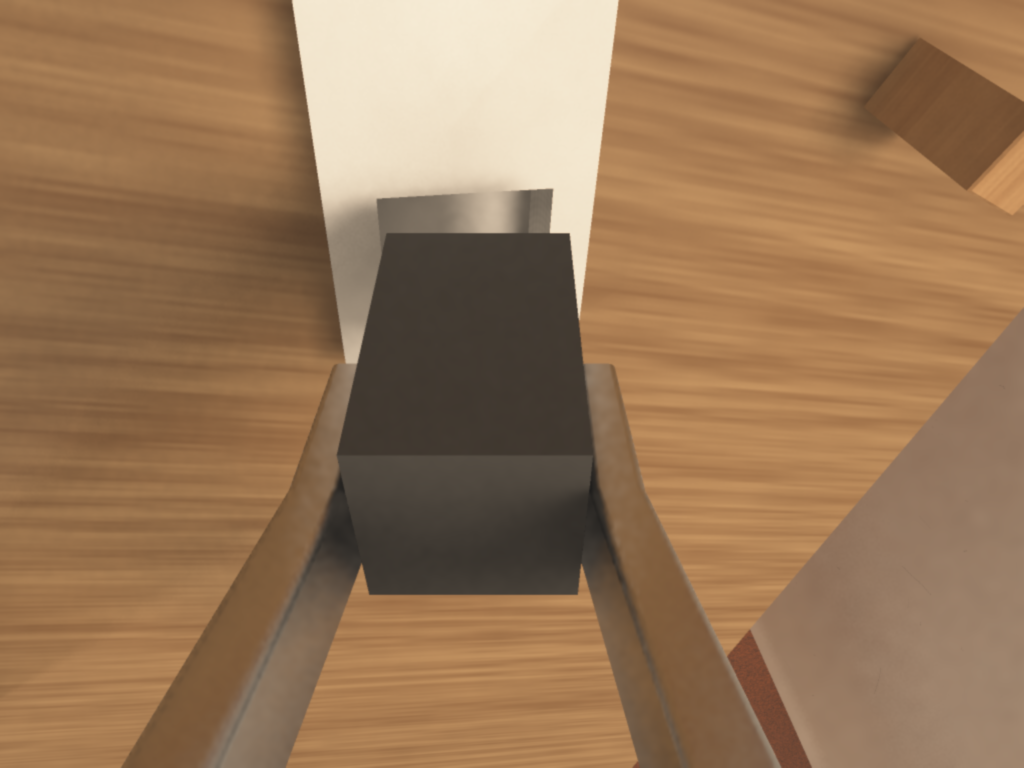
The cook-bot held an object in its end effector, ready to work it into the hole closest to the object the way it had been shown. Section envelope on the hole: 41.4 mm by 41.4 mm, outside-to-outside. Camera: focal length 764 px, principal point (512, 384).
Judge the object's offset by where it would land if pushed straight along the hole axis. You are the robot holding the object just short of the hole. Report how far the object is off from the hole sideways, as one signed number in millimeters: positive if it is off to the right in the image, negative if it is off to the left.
+1.0 mm
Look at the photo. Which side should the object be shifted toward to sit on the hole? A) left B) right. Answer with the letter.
A
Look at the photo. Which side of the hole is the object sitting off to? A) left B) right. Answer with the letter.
B
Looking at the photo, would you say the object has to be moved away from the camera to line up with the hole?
Yes
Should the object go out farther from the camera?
Yes
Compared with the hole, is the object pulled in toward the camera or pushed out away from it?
Pulled in
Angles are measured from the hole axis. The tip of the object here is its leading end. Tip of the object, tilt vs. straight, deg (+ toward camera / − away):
-2°
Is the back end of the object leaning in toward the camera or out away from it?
toward
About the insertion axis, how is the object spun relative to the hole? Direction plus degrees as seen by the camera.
CCW 2°
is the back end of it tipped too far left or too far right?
left
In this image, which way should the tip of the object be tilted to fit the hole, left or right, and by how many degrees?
Left, 10 degrees
